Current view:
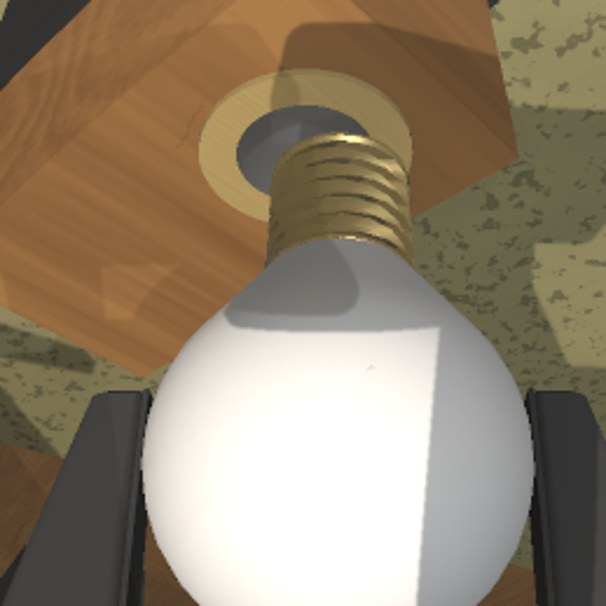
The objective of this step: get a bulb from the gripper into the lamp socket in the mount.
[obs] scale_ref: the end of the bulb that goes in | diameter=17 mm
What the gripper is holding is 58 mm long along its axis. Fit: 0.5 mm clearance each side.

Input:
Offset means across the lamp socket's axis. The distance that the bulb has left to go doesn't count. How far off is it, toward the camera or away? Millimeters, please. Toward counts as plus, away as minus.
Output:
+5 mm
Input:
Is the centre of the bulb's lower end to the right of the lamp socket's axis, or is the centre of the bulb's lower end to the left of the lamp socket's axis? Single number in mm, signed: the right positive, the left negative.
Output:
4
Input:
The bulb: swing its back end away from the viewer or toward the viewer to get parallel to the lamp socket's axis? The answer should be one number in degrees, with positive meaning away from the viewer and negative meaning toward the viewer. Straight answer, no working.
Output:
0
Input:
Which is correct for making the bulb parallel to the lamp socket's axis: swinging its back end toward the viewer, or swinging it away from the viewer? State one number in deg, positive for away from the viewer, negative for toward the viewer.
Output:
0
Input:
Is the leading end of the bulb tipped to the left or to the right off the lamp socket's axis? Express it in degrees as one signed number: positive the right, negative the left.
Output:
1
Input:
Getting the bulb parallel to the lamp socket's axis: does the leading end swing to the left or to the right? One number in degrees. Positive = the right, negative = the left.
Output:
-1
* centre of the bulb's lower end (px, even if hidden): (340, 179)
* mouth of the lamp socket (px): (305, 156)
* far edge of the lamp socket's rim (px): (306, 203)
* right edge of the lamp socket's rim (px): (374, 155)
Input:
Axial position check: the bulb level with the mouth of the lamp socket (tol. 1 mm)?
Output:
no
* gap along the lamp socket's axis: 9 mm
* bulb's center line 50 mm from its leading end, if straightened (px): (351, 569)
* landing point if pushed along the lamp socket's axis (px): (338, 128)
